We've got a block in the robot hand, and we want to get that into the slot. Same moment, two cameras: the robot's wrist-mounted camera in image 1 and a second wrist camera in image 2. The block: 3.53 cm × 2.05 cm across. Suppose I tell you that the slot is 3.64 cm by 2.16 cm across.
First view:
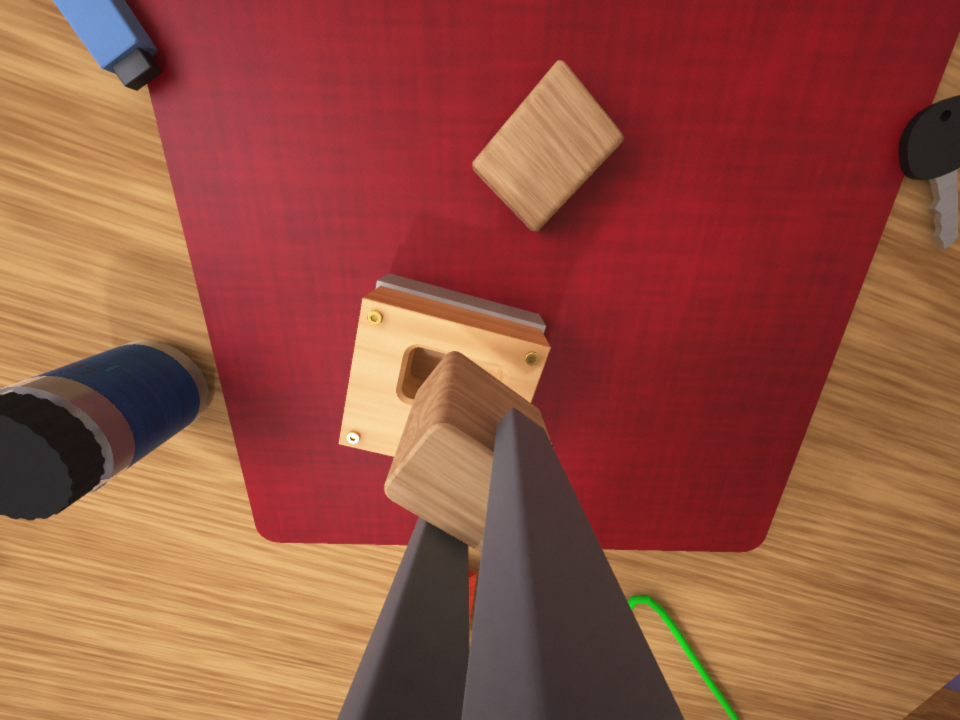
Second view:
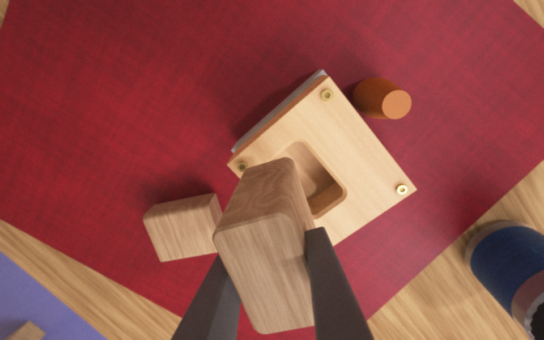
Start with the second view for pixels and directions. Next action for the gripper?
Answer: Swing the block's rear end 2° right, pivoting on its leading end. Turn it 22° counterclockwise, as seen from its rear end. Shift the block 11 mm right and 2 mm farther from the camera. Then push it straight in.
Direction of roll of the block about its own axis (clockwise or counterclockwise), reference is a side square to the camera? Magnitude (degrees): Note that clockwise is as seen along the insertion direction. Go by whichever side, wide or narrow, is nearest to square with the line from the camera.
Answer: Counterclockwise, 25°
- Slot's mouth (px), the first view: [451, 384]
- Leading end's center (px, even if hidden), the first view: [479, 405]
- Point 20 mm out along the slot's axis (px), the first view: [447, 410]
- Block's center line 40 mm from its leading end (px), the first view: [482, 491]
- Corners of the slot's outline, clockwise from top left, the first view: [410, 346], [506, 371], [490, 420], [398, 398]
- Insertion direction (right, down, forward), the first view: [0.00, -0.36, 0.93]
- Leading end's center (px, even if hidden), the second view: [280, 202]
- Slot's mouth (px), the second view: [305, 181]
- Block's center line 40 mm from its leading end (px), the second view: [271, 270]
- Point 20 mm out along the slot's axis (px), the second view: [308, 198]
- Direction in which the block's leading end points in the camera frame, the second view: [0.09, -0.35, 0.93]
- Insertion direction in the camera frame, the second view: [0.05, -0.33, 0.94]
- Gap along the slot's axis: 26 mm
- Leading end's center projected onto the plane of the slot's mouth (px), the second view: [281, 178]
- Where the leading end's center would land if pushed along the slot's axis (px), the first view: [479, 371]
